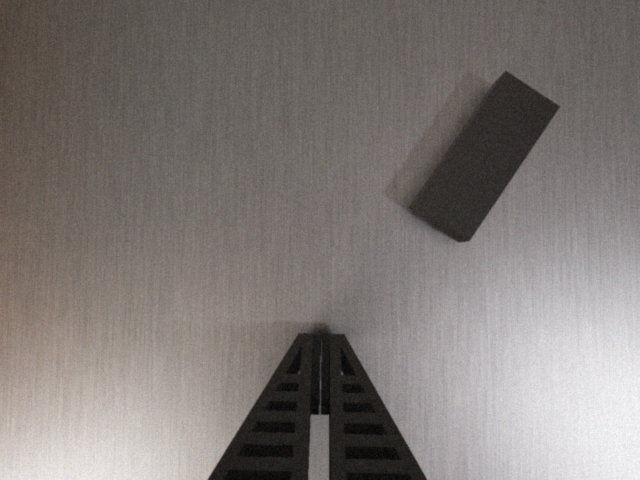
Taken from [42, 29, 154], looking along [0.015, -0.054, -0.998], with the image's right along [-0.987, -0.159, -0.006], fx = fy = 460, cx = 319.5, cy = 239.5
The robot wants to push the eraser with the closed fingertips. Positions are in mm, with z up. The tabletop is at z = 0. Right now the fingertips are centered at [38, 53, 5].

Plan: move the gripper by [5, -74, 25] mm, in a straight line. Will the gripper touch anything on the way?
No.
